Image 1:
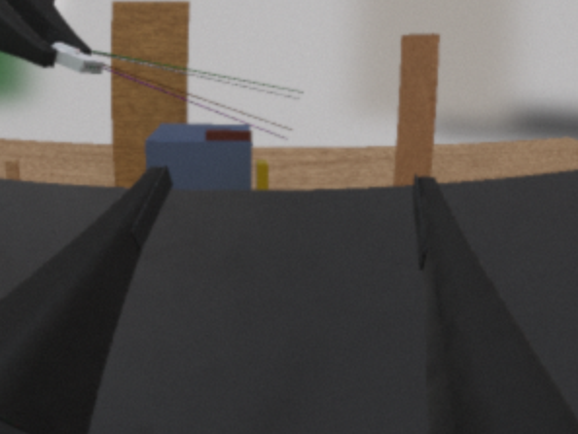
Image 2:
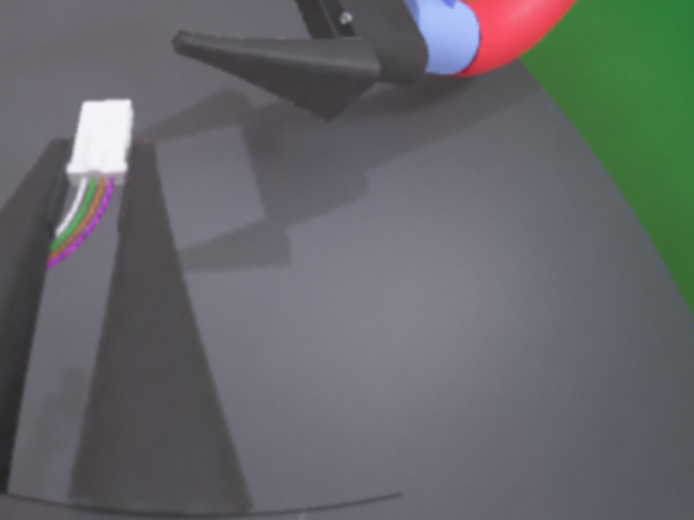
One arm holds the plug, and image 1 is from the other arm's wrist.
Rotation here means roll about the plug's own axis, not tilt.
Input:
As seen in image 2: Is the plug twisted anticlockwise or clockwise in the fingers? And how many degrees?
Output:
anticlockwise, 5°
